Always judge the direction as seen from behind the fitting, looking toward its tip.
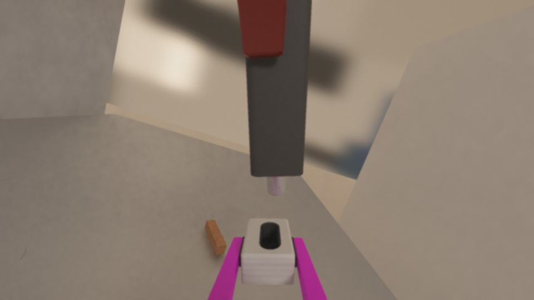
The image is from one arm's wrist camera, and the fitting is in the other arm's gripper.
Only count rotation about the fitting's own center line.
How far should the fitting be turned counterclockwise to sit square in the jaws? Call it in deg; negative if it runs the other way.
-15

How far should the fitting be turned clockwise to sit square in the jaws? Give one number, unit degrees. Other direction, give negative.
+15
